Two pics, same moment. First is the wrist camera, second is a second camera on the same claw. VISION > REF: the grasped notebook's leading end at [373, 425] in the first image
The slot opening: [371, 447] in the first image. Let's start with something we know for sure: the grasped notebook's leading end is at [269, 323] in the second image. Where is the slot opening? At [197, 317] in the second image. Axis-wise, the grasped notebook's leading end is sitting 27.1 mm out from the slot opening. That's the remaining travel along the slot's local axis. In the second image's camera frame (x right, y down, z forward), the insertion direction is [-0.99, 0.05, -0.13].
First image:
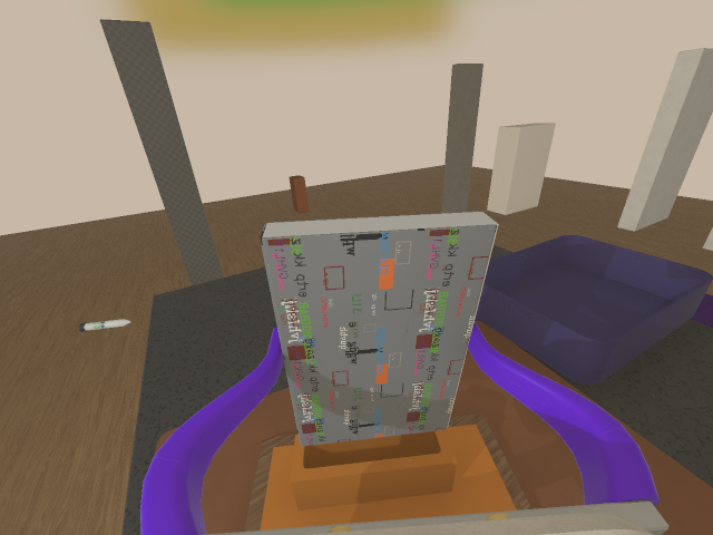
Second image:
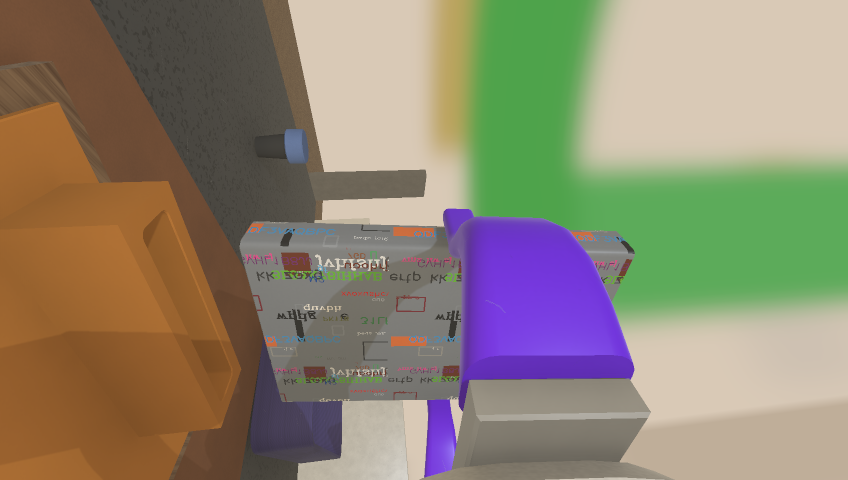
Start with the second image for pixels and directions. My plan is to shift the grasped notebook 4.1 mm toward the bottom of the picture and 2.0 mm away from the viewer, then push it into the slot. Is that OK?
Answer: No. That move goes the wrong way. Tilt the grasped notebook's back end 5° toward the top of the picture, pivoting on its tip. Shift the grasped notebook 4.1 mm toward the top of the picture and 2.0 mm away from the viewer. Then slide it straight in.
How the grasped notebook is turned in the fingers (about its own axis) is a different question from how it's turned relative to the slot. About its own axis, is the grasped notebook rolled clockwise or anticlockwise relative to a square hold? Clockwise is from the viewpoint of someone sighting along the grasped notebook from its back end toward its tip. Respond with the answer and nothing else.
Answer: anticlockwise
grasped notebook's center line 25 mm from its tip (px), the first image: [374, 399]
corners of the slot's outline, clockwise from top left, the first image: [304, 443], [434, 428], [441, 452], [303, 468]
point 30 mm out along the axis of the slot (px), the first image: [370, 416]
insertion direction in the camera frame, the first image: [0.05, 0.89, 0.45]
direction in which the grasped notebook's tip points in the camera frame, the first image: [0.01, 0.85, 0.52]
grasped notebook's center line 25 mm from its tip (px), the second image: [335, 323]
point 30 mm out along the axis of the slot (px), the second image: [279, 311]
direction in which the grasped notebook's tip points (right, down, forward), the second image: [-1.00, -0.02, -0.08]
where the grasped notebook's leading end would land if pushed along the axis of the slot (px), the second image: [194, 329]
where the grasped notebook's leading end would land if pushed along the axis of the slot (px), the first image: [374, 454]
